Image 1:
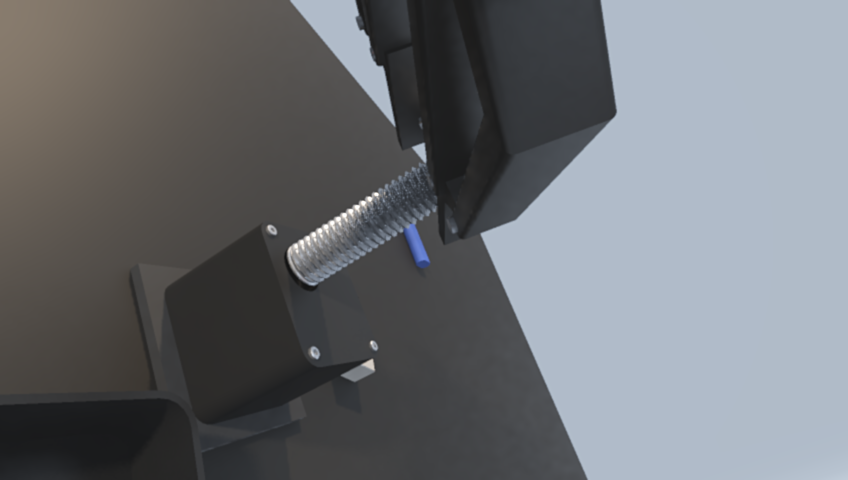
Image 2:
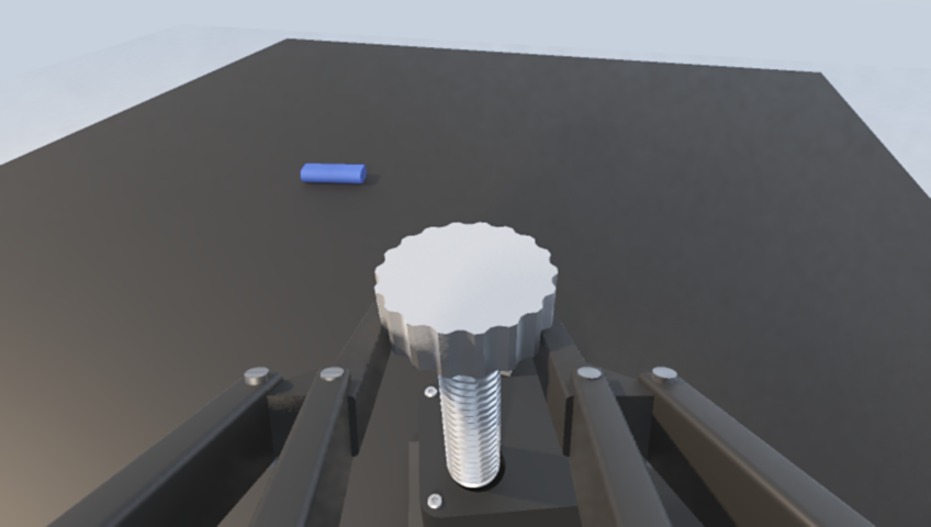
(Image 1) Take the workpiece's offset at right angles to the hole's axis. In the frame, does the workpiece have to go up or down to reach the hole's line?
It has to go down in the frame.
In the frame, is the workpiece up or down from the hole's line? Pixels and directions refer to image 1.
It's up from the line in the frame.
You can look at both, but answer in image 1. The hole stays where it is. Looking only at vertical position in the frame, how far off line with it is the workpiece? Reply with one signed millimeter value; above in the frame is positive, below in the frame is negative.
+1.1 mm
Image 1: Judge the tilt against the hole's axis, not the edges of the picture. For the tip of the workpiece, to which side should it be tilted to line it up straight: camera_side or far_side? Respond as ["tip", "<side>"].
["tip", "far_side"]
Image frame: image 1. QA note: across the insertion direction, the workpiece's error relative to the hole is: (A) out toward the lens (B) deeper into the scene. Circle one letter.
B
